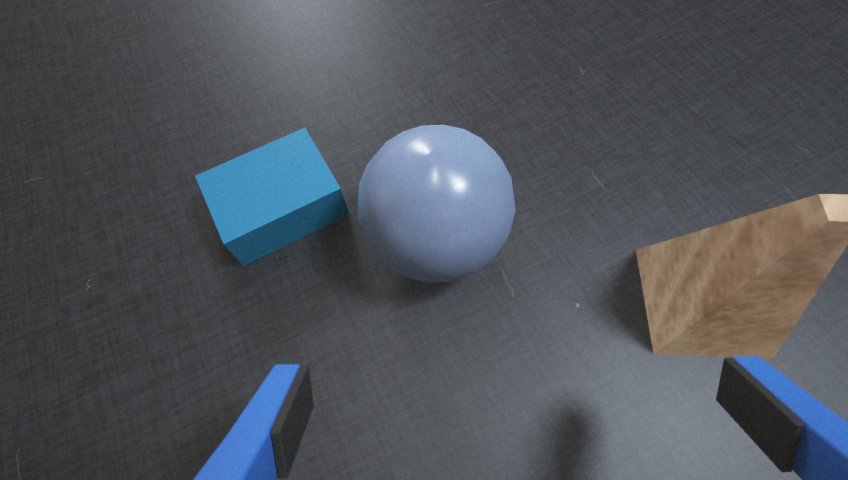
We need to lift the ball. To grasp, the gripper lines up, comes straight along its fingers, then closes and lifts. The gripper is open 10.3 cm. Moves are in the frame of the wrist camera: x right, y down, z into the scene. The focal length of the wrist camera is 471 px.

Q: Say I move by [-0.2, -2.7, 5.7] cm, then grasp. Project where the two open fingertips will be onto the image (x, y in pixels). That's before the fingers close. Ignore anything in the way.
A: [342, 265] and [617, 259]

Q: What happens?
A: A finger catches its edge, and pushes it aside.
